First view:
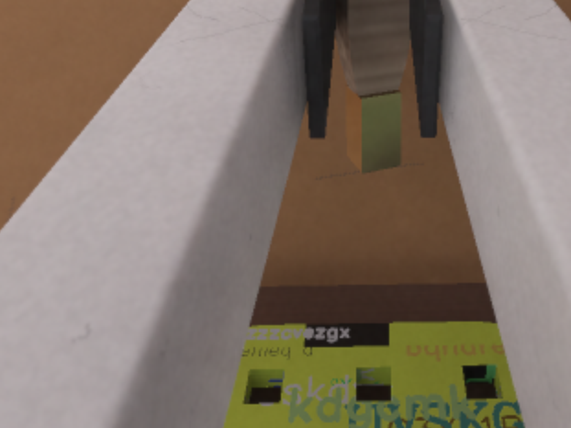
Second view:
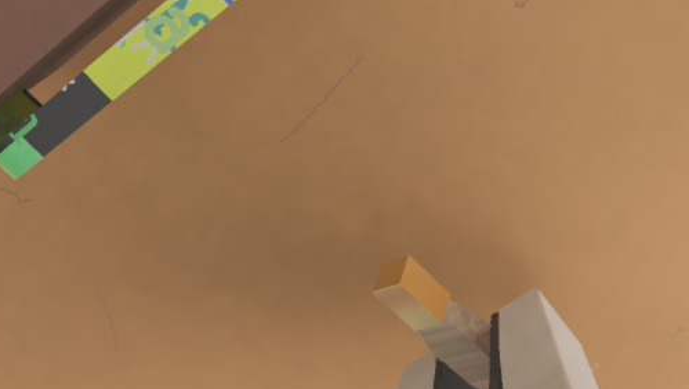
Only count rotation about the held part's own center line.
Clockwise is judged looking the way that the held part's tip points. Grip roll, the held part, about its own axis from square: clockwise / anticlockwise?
anticlockwise

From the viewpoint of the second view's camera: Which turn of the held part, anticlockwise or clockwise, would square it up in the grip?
anticlockwise

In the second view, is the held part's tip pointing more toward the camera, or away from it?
toward
